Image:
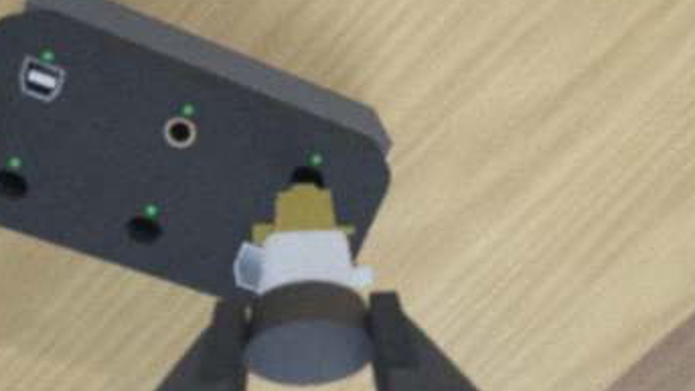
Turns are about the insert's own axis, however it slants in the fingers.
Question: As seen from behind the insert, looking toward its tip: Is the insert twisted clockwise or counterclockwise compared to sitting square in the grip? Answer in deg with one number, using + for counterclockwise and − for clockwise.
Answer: 0

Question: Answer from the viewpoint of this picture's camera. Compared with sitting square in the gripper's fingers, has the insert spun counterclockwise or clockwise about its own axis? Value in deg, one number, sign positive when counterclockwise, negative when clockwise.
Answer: 0
